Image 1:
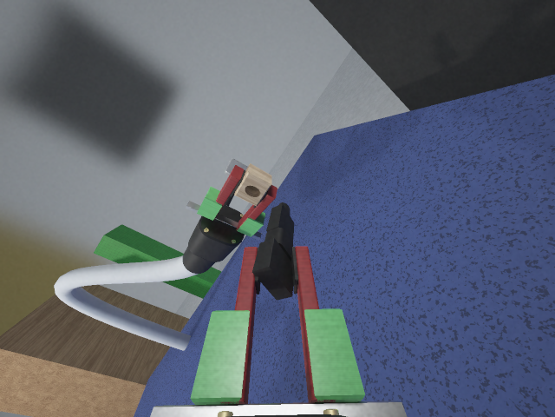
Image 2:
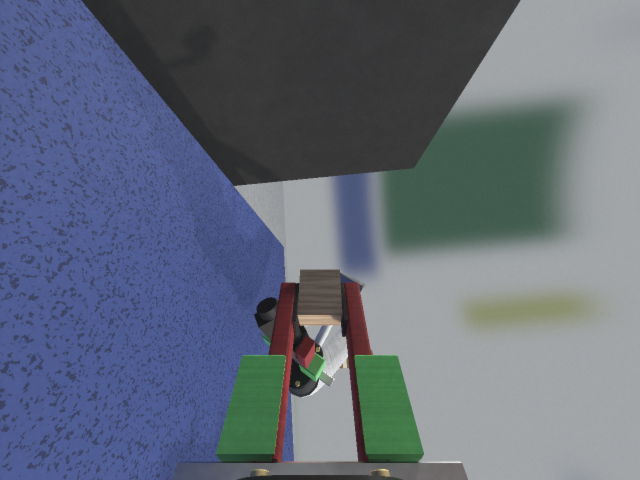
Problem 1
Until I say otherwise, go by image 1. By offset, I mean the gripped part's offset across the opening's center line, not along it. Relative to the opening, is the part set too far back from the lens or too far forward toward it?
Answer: Too far back from the lens, 16.4 mm.

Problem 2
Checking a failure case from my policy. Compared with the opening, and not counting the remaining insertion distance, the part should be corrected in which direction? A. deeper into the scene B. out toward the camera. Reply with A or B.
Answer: B

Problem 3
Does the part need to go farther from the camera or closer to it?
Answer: Closer to the camera, by 16.4 mm.

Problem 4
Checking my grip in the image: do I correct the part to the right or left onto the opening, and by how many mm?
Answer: Left, 30.2 mm

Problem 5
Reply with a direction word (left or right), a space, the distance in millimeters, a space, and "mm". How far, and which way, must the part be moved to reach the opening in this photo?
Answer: left 30.2 mm

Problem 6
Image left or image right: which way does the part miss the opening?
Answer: Image right

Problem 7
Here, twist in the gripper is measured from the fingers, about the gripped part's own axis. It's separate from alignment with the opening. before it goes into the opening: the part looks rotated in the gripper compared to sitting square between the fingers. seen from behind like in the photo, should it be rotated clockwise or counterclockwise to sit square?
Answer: clockwise

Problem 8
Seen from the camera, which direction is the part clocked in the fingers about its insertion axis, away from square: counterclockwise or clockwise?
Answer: counterclockwise

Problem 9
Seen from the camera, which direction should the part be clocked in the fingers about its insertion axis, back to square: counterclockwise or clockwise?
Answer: clockwise

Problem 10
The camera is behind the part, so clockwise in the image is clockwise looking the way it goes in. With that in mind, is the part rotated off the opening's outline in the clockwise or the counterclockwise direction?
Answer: It's rotated off in the clockwise direction.

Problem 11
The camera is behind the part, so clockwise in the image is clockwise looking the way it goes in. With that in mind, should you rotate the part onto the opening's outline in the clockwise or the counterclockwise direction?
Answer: Rotate it in the counterclockwise direction.

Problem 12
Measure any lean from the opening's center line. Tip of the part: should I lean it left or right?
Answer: Left.

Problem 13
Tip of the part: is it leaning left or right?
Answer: Right.

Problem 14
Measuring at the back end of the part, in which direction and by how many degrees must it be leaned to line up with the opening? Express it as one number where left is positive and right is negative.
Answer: -7.7°
